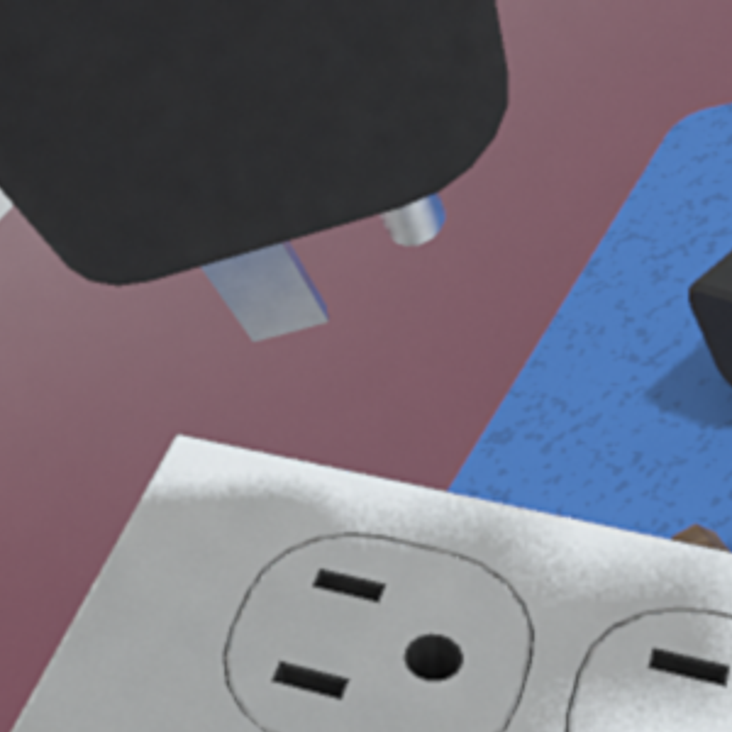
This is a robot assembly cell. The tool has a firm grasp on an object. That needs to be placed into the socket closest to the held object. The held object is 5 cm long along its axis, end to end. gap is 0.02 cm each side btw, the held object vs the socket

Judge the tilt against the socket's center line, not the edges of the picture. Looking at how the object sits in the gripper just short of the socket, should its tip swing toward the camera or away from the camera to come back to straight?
Its tip should swing 17° toward the camera.
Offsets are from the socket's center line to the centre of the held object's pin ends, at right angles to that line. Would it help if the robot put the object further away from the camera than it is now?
No
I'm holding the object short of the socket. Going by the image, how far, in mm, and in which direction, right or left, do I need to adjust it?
2.3 mm, right
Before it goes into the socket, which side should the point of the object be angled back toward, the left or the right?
It should be angled back toward the left.
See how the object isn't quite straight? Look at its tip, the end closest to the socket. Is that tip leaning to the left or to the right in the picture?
Right
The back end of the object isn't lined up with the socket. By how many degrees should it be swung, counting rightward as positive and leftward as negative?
+16°
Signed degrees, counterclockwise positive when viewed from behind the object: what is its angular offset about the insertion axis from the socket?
+20
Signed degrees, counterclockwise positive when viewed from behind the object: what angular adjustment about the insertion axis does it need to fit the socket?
-20
